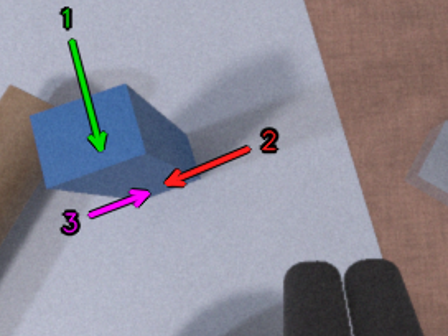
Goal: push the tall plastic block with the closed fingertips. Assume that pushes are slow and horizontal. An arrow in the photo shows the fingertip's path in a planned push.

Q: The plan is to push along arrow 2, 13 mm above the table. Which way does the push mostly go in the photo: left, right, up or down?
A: left

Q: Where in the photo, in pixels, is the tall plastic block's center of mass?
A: [135, 154]

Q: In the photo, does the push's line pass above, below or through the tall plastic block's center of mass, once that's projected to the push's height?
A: Below it

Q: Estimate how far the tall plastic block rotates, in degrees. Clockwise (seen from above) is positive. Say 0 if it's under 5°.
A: 58
